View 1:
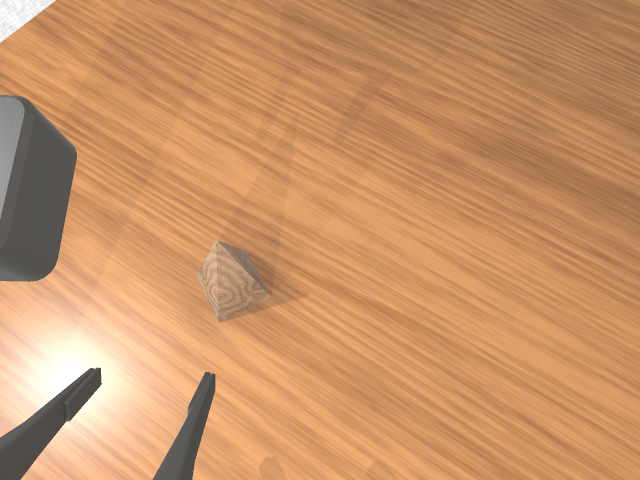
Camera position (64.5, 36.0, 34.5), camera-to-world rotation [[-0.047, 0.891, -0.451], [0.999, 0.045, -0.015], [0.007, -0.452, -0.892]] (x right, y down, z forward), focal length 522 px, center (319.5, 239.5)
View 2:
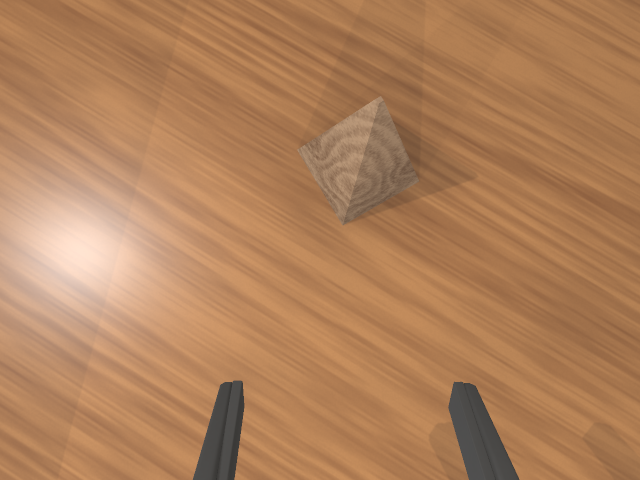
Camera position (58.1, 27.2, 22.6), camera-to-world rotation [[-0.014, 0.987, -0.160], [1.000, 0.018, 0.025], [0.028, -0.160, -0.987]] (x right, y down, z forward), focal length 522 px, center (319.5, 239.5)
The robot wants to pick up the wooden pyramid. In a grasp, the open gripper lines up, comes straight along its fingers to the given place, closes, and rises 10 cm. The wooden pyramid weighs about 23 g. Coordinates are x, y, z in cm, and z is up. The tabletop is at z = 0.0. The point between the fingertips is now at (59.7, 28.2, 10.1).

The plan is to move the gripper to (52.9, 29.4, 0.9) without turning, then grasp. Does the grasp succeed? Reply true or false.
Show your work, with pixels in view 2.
Open fingertips: (302, 200) and (414, 202)
Their height above the table: 0.9 cm
Way in: clear.
The fingers overlap it by 0.8 cm from their tips.
They meet a corner or a slope.
That's too steep for friction to hold.
Answer: false
